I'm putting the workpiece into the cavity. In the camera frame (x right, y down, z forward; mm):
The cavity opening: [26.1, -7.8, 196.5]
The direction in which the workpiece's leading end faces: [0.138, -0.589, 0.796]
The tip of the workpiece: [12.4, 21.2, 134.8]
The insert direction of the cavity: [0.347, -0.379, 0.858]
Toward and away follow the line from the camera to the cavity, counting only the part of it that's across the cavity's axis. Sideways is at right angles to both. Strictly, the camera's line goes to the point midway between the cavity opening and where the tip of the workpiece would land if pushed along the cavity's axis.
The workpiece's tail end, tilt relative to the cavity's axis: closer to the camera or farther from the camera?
Farther
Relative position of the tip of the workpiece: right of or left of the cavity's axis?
Right
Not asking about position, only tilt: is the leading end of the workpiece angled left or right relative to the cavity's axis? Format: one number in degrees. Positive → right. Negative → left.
-16
